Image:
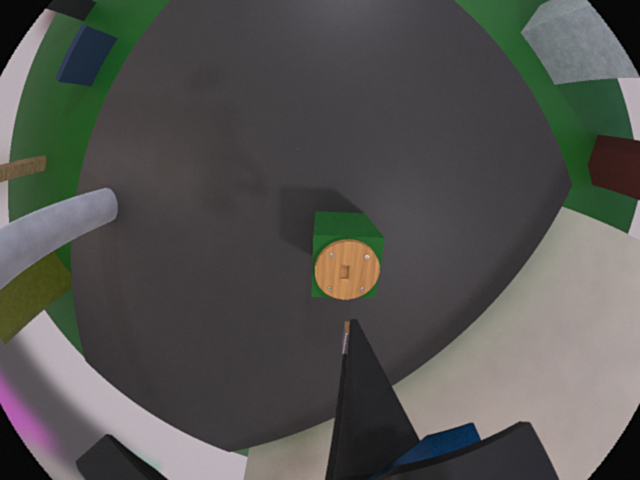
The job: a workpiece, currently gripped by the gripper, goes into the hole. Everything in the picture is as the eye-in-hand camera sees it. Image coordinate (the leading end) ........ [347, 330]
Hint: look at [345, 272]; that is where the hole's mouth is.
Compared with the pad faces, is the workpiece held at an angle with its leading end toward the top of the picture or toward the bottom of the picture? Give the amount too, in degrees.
down, 19°
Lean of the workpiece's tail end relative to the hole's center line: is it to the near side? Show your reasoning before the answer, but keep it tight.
If it were straight, the workpiece would be seen about 44° from end-on
It's seen about 23° from end-on
Its tail end leans 44 - 23 = 21° to the near side, so its leading end points to the far side
Answer: yes
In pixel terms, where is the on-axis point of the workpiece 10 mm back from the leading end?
[348, 336]
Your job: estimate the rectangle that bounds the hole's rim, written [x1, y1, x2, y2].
[340, 265, 349, 279]
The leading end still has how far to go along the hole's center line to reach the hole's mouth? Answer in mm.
86.2 mm
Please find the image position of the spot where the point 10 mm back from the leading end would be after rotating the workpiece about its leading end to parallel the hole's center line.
[349, 340]
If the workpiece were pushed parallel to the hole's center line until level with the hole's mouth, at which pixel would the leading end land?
[338, 272]
